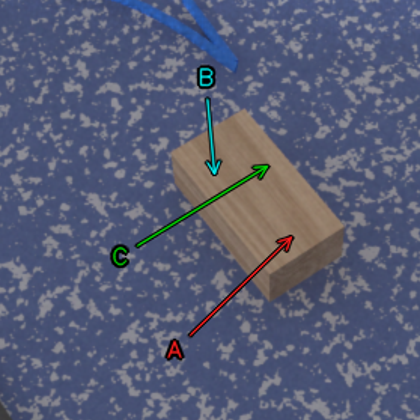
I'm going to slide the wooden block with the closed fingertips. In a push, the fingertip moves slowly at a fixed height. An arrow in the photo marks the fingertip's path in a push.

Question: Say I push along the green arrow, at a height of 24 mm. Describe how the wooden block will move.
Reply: It slides, and turns clockwise by about 50° (seen from above).
